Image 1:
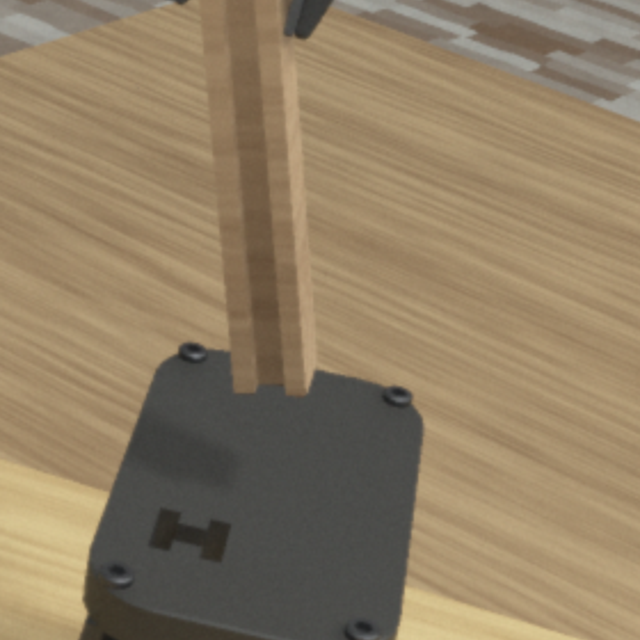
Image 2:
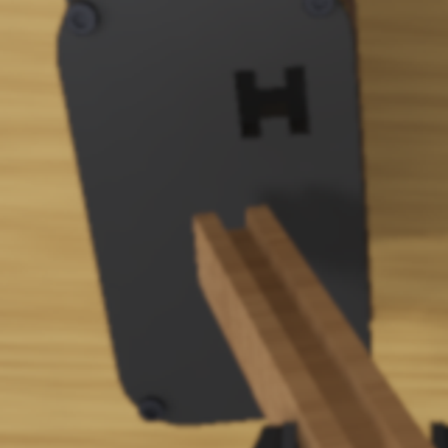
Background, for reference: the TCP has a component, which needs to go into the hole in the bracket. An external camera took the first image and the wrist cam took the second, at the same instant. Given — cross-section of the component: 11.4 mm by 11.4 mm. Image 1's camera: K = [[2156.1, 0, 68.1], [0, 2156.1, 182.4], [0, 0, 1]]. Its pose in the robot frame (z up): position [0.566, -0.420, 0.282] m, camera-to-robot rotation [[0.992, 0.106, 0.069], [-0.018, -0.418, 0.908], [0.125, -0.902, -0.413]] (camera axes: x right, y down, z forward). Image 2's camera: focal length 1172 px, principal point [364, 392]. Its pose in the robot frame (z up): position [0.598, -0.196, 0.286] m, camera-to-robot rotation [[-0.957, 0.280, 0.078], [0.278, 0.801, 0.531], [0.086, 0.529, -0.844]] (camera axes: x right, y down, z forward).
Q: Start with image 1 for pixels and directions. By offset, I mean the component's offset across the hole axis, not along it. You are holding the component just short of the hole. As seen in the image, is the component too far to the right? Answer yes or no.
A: Yes
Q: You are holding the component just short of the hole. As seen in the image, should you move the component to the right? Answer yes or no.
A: No
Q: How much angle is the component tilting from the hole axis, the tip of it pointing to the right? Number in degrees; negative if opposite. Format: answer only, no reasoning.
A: 14
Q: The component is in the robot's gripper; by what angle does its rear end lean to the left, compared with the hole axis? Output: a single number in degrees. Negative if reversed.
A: 14
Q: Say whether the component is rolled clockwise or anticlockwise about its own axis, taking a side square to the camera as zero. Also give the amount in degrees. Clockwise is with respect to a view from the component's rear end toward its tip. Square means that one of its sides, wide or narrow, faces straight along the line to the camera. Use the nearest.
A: Clockwise, 12 degrees
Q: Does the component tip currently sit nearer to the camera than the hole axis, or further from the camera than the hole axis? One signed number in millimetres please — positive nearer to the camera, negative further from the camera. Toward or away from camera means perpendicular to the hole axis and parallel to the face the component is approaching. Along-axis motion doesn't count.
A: -14
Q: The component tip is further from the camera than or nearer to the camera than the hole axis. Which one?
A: Further
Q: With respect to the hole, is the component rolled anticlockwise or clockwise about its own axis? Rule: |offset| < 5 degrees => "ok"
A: ok
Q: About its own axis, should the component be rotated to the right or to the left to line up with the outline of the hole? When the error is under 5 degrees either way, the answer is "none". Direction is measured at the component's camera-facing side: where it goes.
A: none
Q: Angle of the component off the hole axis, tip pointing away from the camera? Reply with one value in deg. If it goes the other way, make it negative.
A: 0
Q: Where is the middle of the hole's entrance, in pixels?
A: [190, 534]
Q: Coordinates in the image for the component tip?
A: [276, 379]
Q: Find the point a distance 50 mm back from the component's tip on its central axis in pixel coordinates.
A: [252, 84]
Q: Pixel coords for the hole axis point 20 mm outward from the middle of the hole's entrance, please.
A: [209, 426]
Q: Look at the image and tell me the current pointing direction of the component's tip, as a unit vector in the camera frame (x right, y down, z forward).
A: [0.11, 0.92, 0.37]
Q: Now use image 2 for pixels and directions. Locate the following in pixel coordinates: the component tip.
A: [232, 243]
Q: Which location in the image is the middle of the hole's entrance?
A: [272, 102]
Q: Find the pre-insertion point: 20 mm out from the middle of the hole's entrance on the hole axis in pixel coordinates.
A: [275, 144]
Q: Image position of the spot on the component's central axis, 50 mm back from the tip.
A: [324, 400]
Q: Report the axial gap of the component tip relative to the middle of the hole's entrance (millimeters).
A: 22 mm
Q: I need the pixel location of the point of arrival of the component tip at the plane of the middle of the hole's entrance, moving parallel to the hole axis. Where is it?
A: [233, 188]
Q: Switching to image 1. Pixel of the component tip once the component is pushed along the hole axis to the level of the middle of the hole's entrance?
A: [253, 498]
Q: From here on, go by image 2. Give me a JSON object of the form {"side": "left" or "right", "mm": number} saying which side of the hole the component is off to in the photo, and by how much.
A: {"side": "left", "mm": 7}
